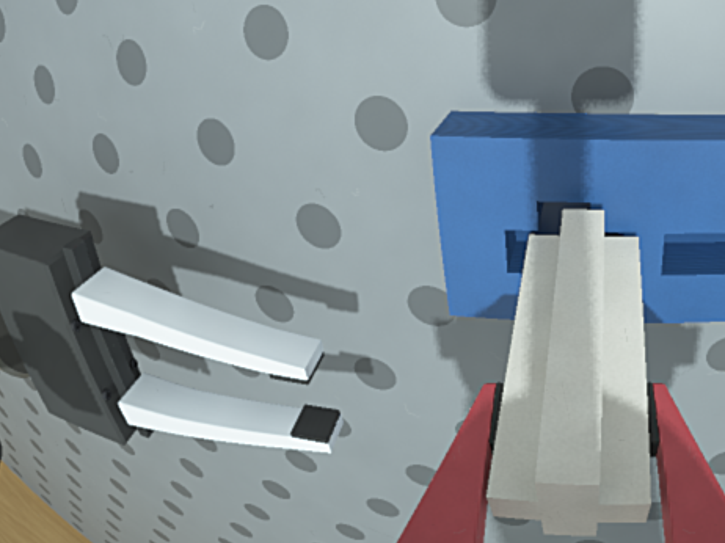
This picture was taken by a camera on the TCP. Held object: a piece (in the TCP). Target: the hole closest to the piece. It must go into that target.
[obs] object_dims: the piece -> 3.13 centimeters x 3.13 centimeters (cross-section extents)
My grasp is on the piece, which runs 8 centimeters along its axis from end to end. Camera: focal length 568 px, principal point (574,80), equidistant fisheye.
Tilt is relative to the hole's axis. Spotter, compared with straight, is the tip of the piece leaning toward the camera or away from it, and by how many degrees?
Toward the camera, 11.5°

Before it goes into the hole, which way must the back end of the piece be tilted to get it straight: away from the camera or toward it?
The back end must be tilted 11.5° toward the camera.

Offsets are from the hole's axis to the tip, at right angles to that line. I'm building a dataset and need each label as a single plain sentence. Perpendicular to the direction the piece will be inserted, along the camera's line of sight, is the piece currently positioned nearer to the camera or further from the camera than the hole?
It is positioned nearer to the camera.

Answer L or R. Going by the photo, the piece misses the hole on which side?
R
